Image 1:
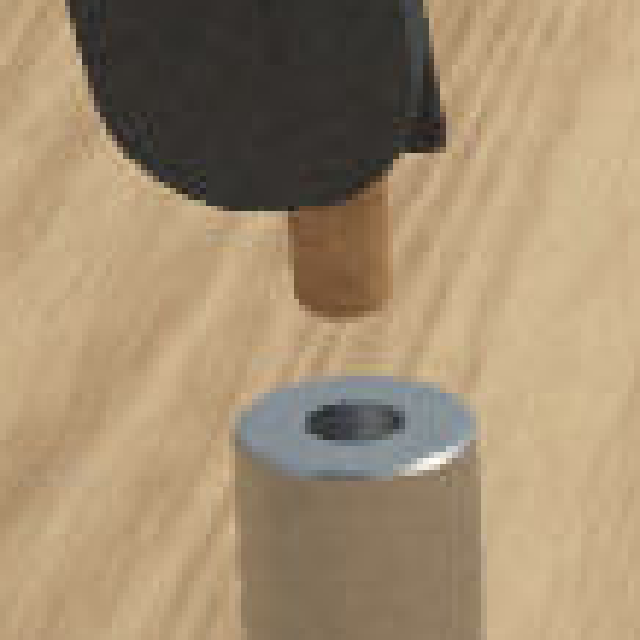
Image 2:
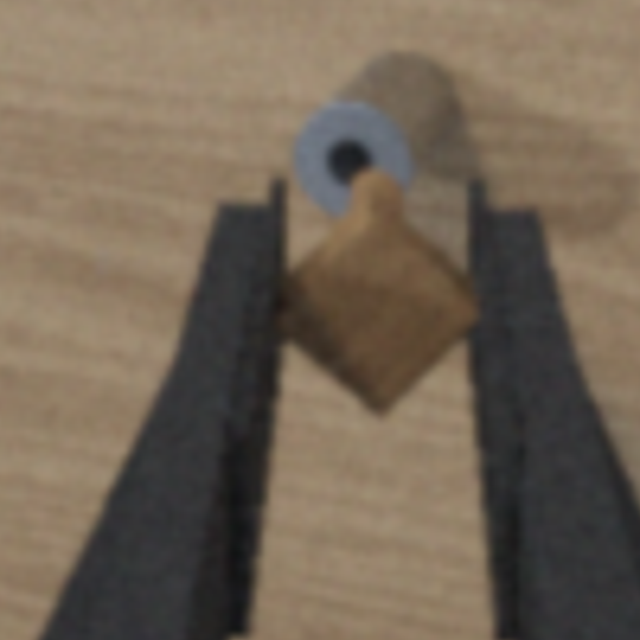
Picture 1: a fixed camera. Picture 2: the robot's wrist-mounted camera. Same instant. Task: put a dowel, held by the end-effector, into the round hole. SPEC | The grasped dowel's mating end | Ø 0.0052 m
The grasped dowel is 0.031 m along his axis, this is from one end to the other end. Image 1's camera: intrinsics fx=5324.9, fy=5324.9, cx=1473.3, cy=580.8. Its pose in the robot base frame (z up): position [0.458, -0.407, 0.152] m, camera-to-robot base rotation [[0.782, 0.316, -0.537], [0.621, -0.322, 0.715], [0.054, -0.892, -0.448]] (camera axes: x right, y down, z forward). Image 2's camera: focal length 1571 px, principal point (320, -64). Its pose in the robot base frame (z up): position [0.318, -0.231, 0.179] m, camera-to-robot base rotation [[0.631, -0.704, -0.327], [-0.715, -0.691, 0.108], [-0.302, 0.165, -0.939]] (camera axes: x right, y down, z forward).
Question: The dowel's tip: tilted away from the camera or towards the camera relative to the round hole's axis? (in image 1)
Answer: away

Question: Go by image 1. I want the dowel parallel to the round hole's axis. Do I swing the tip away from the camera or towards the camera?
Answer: towards

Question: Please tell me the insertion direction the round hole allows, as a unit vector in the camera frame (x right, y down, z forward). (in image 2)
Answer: [0.30, -0.17, 0.94]

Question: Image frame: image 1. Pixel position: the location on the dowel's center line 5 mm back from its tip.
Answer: (338, 219)

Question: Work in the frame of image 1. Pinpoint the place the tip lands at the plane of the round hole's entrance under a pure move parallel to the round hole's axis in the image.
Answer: (352, 468)

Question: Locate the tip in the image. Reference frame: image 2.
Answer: (376, 194)

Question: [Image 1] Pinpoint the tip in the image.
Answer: (344, 293)

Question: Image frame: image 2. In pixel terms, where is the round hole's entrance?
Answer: (350, 163)

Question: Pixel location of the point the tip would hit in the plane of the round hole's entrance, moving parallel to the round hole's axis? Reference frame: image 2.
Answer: (403, 162)

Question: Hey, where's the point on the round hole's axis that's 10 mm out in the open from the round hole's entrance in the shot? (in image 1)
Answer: (347, 256)

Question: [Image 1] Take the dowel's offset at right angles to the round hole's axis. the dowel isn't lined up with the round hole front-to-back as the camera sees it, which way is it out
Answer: forward, toward the camera

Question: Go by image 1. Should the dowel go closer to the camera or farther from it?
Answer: Farther

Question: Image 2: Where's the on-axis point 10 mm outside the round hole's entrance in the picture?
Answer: (322, 193)

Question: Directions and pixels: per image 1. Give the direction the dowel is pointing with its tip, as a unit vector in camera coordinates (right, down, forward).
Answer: [-0.08, 0.74, 0.67]

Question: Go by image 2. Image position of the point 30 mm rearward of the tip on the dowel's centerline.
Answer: (375, 313)

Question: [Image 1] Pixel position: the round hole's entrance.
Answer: (355, 422)

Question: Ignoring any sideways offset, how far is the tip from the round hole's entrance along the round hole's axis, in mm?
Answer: 10.4 mm
